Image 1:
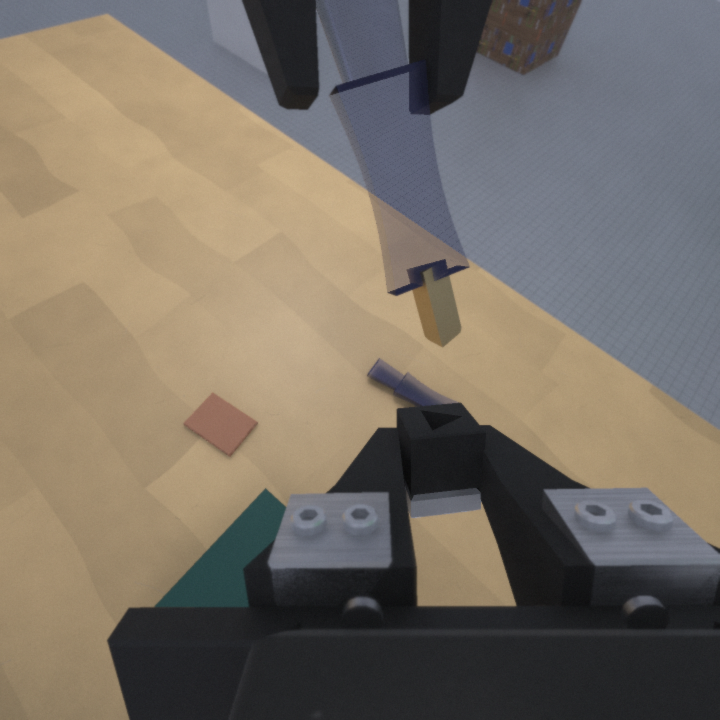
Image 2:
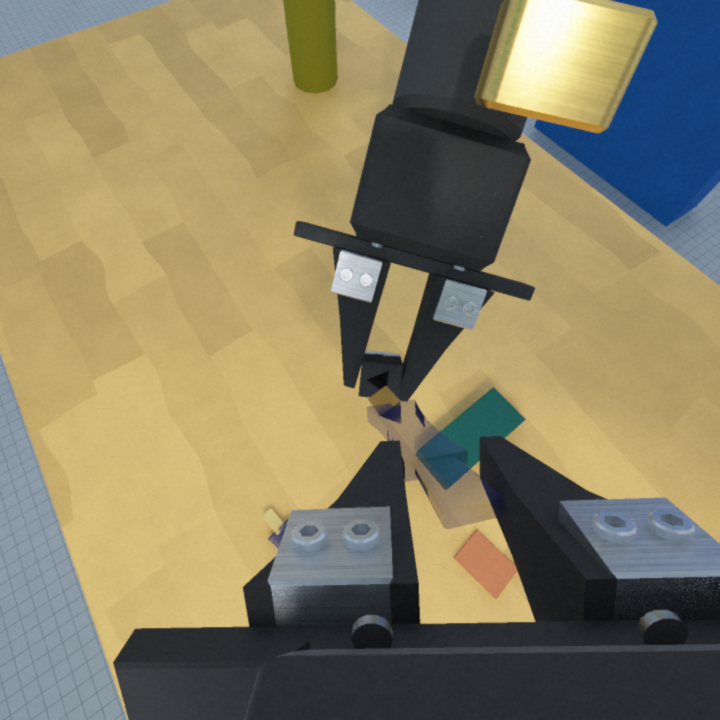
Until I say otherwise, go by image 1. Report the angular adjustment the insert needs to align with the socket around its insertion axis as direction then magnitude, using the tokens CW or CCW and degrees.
CW 9.8
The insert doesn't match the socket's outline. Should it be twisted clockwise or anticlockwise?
clockwise
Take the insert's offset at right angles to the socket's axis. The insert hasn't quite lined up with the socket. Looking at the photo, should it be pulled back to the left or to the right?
It should be pulled back to the left.
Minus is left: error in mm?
0.7 mm
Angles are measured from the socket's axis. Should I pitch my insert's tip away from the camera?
No.
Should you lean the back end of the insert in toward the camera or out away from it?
away
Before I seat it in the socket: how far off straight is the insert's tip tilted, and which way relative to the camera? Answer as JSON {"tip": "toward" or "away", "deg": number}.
{"tip": "away", "deg": 5.4}
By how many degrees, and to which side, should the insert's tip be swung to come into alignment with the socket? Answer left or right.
14.5 degrees, left
